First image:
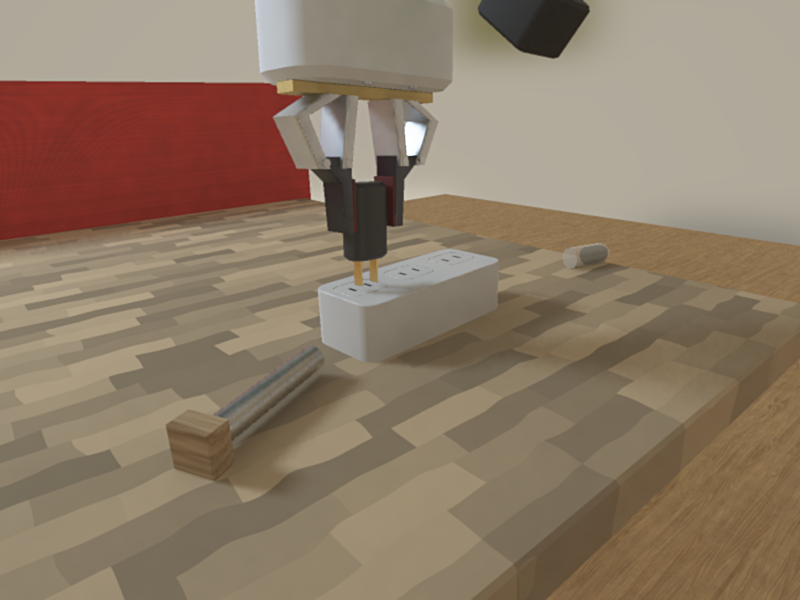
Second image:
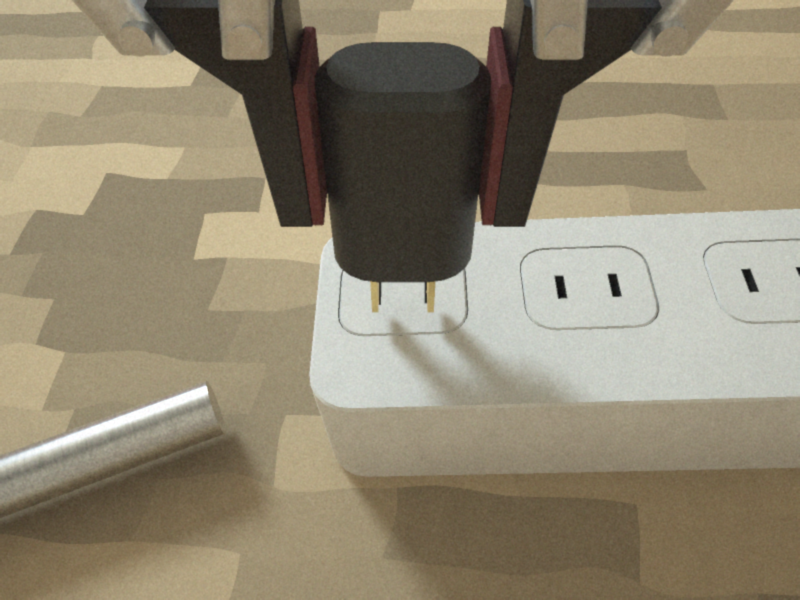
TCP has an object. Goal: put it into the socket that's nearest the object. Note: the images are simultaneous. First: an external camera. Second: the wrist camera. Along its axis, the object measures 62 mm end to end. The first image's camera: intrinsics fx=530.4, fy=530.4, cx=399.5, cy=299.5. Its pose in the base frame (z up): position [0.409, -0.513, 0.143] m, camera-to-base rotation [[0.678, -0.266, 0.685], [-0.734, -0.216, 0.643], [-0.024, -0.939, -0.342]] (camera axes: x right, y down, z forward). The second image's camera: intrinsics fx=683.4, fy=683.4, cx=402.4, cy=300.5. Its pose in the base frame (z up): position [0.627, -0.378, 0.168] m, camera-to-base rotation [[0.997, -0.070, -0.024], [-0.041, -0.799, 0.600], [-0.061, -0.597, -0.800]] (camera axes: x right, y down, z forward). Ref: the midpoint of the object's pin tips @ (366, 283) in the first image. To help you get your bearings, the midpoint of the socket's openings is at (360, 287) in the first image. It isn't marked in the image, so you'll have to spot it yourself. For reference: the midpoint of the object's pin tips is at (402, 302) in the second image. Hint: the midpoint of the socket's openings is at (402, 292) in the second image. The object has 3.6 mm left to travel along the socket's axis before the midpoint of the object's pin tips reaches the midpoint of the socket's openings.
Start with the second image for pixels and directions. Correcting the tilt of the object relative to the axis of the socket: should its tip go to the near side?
no
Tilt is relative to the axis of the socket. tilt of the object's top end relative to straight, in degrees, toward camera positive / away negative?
-2°
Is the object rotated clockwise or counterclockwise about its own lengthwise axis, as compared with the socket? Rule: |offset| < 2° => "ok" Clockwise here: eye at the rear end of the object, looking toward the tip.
ok
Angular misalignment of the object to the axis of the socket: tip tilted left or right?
left
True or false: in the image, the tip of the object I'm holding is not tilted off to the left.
False
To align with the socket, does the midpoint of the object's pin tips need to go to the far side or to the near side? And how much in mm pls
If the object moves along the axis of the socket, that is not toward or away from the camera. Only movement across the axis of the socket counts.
far side, 5.9 mm
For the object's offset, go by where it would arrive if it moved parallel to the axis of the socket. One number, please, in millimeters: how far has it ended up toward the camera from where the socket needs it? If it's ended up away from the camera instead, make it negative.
+5.9 mm
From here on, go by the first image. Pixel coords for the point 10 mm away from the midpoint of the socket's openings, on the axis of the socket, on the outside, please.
(359, 272)
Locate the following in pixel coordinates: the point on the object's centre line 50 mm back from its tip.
(364, 202)
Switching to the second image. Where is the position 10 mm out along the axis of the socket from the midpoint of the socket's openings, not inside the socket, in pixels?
(400, 266)
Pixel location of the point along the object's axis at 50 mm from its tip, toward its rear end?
(402, 125)
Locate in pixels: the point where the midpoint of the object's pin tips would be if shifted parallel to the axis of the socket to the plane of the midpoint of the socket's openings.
(403, 312)
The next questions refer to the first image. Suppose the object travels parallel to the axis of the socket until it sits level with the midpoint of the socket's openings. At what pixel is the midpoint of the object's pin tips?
(366, 289)
